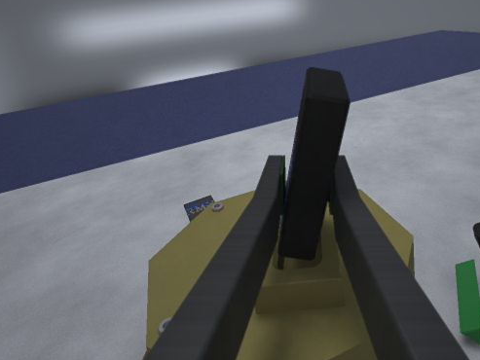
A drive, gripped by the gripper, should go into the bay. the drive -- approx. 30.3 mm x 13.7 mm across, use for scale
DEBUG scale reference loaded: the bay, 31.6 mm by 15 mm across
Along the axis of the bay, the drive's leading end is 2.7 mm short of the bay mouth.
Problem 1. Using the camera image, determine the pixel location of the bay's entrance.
(298, 235)
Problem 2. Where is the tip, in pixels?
(297, 230)
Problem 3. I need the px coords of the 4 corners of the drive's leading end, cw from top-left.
(284, 205), (311, 209), (311, 260), (279, 256)
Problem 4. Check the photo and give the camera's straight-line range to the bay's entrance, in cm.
15.2 cm
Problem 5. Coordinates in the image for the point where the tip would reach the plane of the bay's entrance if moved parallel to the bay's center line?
(297, 236)
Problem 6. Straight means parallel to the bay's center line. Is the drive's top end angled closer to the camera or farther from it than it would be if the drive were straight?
It's angled closer to the camera.
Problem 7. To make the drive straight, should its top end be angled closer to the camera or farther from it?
It should be angled farther from the camera.
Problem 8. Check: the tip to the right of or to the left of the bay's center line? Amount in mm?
0.1 mm left
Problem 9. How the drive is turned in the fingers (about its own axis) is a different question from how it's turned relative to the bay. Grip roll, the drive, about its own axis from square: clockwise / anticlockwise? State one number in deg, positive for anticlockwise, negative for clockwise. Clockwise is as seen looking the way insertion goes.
0
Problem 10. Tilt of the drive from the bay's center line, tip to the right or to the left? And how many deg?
15 degrees left
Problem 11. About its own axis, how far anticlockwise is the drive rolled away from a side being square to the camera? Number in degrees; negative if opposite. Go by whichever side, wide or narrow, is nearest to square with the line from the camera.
6
